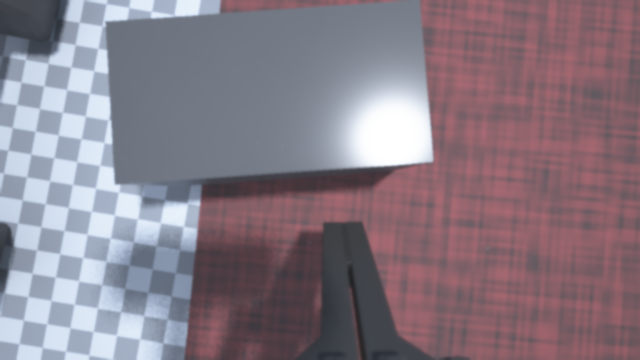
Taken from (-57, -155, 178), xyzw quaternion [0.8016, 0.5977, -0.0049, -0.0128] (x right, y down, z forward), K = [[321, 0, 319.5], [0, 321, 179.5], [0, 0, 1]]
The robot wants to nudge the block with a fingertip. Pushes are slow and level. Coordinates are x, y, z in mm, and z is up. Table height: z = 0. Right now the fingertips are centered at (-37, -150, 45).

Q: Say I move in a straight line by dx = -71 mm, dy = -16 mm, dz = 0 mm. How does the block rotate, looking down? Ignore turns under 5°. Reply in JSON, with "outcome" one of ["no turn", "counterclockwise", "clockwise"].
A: {"outcome": "no turn"}
